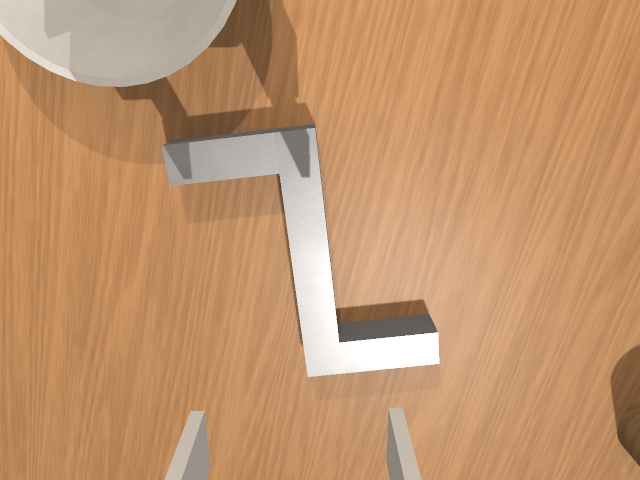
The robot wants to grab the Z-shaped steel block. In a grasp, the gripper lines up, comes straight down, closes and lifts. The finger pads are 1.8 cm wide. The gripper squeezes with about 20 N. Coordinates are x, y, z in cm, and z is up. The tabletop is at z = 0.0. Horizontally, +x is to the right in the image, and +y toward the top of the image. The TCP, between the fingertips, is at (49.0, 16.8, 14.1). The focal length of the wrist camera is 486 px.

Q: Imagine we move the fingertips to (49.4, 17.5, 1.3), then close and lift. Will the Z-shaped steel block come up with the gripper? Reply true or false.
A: true

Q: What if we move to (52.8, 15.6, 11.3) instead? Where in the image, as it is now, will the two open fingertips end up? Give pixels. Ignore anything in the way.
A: (341, 405) and (485, 403)
